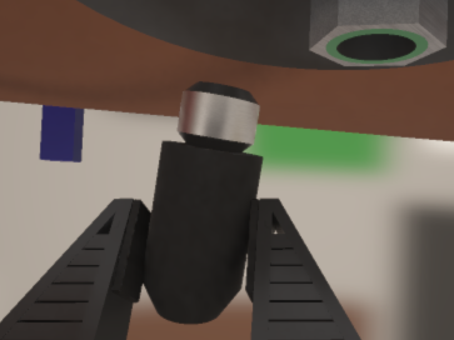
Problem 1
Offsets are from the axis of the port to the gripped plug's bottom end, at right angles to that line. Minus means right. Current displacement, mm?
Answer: 34.1 mm

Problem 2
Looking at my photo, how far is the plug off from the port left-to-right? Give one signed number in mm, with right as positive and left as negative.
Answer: -34.1 mm

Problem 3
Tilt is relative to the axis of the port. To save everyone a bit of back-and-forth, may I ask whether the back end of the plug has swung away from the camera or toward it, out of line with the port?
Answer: Away

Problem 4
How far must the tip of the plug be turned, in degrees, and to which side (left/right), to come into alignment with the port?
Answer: 7 degrees, left

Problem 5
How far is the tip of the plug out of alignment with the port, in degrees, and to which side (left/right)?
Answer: 7 degrees, right
